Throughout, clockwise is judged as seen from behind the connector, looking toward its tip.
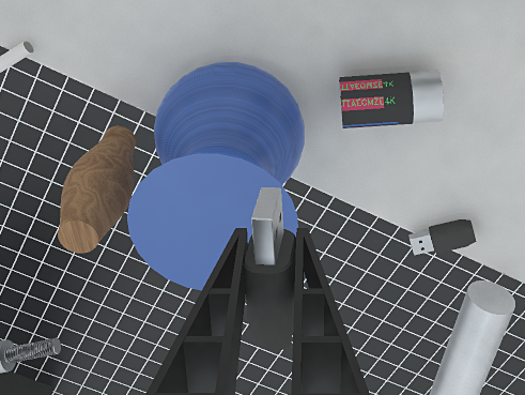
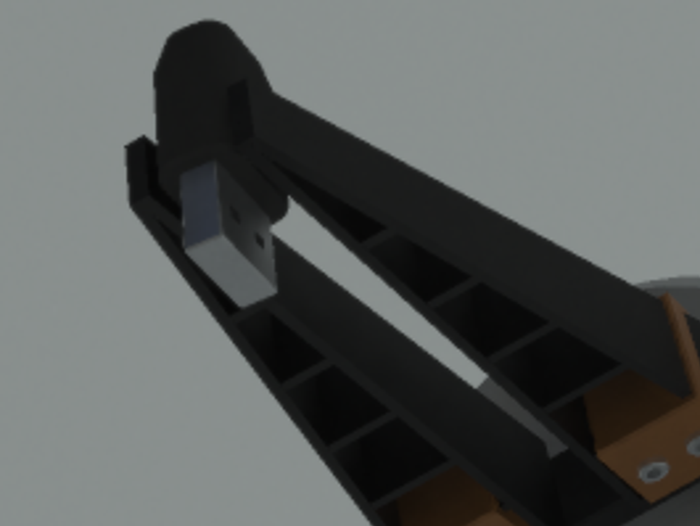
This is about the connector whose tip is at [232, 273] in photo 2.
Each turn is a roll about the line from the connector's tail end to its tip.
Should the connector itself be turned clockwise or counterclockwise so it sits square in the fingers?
Clockwise

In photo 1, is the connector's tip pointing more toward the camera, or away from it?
Toward

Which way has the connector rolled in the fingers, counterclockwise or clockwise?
Counterclockwise
